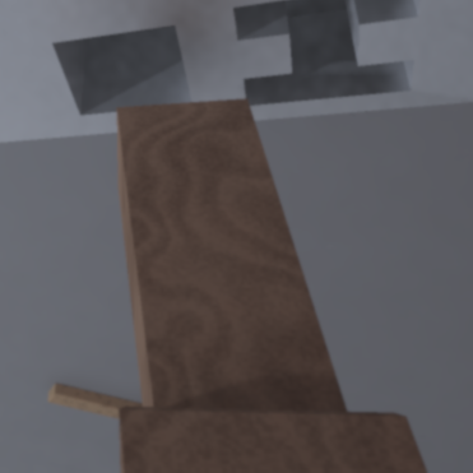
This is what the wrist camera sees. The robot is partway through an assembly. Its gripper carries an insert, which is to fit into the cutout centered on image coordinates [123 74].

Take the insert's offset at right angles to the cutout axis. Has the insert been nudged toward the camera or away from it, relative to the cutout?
Away from it
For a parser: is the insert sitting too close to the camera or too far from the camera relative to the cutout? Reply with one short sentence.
It is too far from the camera.
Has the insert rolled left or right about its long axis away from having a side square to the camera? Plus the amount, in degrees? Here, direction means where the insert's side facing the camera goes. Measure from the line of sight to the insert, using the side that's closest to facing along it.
10° right
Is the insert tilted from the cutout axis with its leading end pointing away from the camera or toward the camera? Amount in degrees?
8° away
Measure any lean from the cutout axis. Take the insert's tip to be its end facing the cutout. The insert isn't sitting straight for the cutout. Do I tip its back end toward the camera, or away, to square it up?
Away
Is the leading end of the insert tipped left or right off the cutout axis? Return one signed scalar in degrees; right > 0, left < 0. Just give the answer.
-7
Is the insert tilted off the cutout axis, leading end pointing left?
yes
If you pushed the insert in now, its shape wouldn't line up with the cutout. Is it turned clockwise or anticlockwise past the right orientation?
It's turned clockwise past it.
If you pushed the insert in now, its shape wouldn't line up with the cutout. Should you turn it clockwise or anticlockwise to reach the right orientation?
Turn it anticlockwise.
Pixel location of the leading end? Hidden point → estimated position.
(178, 146)
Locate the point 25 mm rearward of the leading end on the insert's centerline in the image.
(195, 231)
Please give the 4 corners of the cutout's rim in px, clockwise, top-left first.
(51, 43), (175, 25), (192, 104), (80, 115)
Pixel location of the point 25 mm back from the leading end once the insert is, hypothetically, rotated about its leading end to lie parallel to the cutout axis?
(178, 240)
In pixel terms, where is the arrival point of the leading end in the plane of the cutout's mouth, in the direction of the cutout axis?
(177, 98)
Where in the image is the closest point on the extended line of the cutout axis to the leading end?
(120, 121)
